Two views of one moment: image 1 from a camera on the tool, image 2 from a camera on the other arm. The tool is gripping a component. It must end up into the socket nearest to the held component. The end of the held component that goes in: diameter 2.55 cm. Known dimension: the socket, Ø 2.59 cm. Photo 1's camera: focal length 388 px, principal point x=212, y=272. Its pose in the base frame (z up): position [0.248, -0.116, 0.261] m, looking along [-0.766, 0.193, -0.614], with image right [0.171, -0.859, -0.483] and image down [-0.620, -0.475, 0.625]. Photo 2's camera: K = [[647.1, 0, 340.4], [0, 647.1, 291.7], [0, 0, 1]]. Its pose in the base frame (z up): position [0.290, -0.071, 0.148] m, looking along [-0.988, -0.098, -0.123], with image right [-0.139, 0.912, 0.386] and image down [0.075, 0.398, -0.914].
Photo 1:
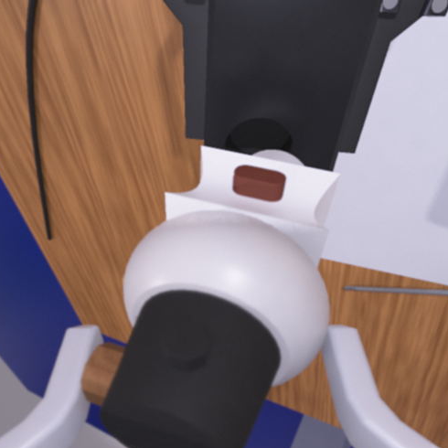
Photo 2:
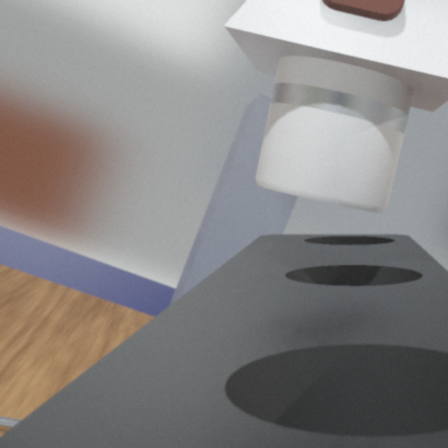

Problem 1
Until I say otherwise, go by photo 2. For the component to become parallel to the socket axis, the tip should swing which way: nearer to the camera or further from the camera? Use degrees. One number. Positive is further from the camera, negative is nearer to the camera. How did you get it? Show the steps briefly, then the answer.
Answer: If it were straight, the component would be seen about 88° from end-on
It's seen about 88° from end-on
Its tail end leans 88 - 88 = 0°
=> 0
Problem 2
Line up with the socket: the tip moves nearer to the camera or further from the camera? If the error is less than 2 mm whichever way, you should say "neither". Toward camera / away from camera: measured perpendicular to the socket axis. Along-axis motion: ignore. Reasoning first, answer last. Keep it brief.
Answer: Photo 2: tip at x=320, y=199, socket at x=353, y=274
Photo 1: tip at x=274, y=182, socket at x=258, y=152
Let g be the gap along the axis, d the offset away from photo 2's camera, and s the offset to the right in photo 2
s ≈ -6.3 mm
In photo 2 it looks 14.3 mm out along the axis: 0.99 g + 0.15 d = 14.3
In photo 1 it looks 10.0 mm out along the axis: 0.45 g + 0.89 d - 0.07 s = 10.0
Solving: g = 13.9 mm, d = 3.7 mm
=> Nearer
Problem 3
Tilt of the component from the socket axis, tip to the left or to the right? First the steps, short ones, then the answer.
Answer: Tip at x=320, y=199
30 mm back along its center line: x=355, y=37
If it were straight, that would be at x=319, y=32
The difference has a component of 35.6 px to the right
At about 5.48 px/mm, that's 35.6 / 5.48 = 6.5 mm
Its tail end leans asin(6.5 / 30) = 13° that way, so its tip points to the left
=> Left
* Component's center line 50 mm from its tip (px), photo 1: x=234, y=278
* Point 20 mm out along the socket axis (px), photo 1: x=257, y=180
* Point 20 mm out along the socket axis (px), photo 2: x=354, y=166
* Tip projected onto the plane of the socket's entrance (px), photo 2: x=320, y=271
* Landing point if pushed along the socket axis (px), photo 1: x=273, y=163
